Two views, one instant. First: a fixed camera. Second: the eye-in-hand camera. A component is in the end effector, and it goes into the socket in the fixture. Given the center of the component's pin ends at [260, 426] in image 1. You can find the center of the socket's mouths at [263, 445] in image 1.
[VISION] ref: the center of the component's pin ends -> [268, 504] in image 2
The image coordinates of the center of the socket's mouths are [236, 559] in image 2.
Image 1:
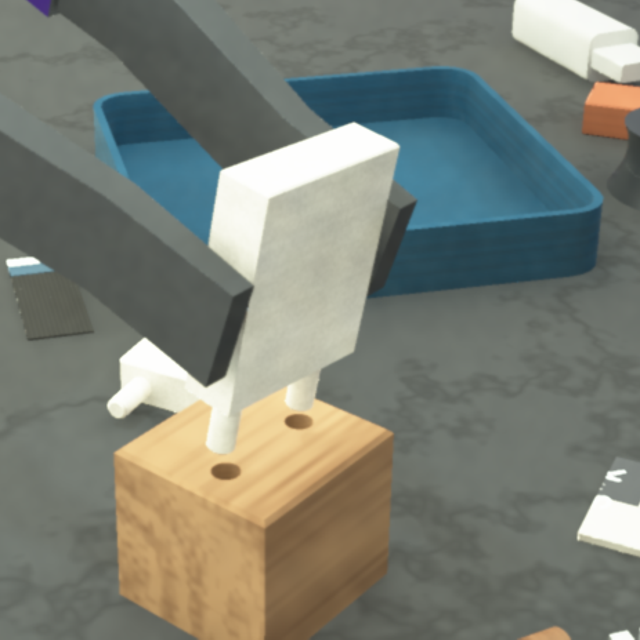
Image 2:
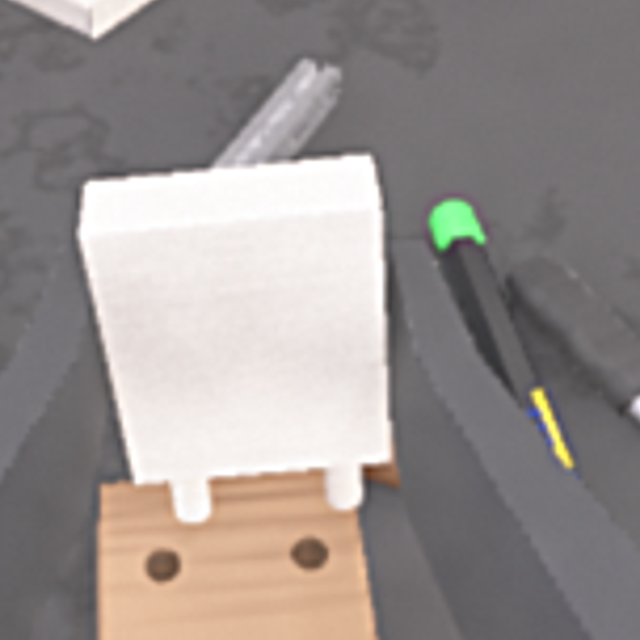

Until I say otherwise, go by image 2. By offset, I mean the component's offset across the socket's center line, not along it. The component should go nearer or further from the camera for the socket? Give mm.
Nearer, 3.9 mm.
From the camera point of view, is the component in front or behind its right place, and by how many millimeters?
Behind, 3.9 mm
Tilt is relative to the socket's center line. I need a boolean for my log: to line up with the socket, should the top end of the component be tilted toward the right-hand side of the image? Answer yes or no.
yes
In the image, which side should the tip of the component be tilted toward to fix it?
Left
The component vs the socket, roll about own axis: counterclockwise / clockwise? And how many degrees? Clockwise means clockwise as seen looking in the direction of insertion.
2° clockwise
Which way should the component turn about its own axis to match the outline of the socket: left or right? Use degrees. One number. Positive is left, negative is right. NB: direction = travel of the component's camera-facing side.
-2
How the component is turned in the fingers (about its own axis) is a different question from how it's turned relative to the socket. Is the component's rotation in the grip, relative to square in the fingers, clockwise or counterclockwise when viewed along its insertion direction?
Counterclockwise
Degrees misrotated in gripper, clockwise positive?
-2°
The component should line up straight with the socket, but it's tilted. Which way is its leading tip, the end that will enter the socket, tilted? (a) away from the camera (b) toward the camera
b
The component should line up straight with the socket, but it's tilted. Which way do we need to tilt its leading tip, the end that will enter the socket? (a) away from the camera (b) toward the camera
a
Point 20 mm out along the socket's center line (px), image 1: [263, 357]
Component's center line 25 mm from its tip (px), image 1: [282, 314]
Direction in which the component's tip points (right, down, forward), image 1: [-0.14, 0.87, 0.47]
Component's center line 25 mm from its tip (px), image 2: [253, 384]
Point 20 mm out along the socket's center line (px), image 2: [231, 486]
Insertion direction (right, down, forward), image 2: [0.03, 0.71, 0.71]
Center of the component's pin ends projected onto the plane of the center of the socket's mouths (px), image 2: [269, 535]
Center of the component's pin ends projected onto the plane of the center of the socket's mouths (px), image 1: [260, 464]
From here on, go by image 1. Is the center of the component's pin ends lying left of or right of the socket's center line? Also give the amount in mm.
0.5 mm left
